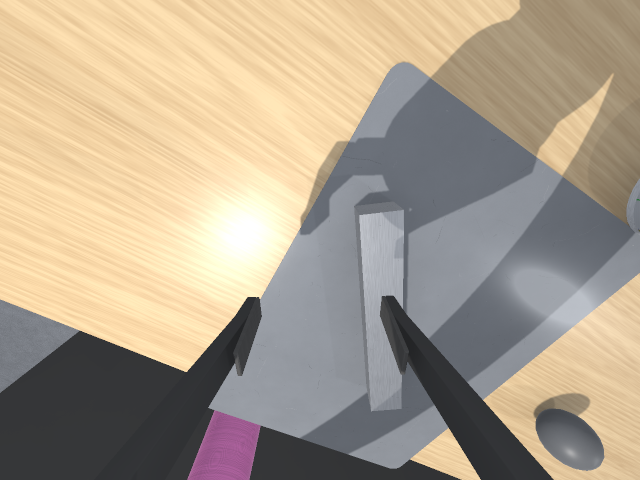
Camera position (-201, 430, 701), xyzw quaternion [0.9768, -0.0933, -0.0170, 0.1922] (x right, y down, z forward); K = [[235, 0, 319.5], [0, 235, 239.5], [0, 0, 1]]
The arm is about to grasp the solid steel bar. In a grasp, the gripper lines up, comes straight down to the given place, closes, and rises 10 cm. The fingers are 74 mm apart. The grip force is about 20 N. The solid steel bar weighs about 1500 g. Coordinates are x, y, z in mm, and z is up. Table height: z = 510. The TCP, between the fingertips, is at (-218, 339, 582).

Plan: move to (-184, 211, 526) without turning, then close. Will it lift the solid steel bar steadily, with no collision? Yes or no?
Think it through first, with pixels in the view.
Open fingertips: (340, 366) and (412, 365)
Their height above the table: 16 mm
Way in: clear.
The fingers overlap it by 11 mm from their tips.
Width at the pads: 33 mm
Once gripped, the pads press on it about 5° from head-on.
Weight: about 1500 g
Center of mass: (380, 320), 57 mm horizontally from the middle of where it's gripped
That's more twist than the pads can resist.
Answer: No

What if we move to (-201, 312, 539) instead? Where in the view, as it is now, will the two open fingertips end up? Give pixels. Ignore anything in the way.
(302, 296) and (391, 295)

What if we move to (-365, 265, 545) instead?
(139, 370) and (219, 369)
